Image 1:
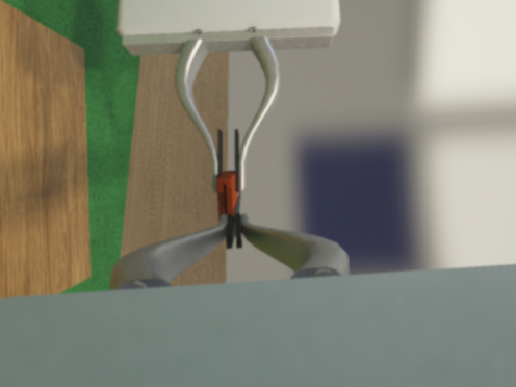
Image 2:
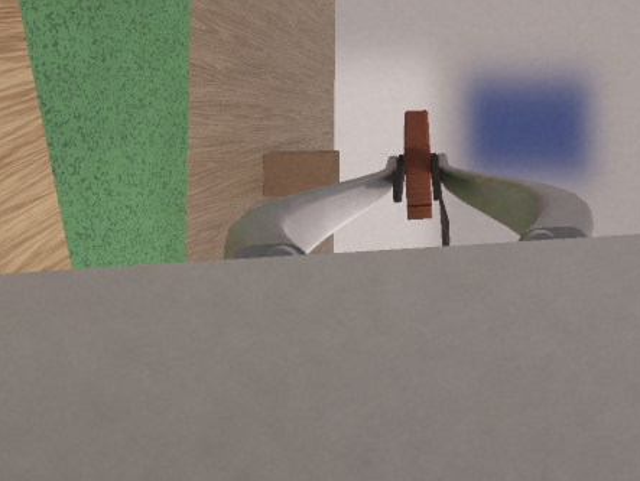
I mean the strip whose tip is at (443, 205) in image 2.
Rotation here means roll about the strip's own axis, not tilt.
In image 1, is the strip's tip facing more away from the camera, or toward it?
away
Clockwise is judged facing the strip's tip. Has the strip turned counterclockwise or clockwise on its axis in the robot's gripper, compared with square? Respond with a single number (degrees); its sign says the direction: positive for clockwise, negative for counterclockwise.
-6
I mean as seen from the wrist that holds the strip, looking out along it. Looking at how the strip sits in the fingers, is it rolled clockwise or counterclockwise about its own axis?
clockwise
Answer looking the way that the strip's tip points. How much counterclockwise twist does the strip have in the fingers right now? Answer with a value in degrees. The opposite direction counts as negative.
-6
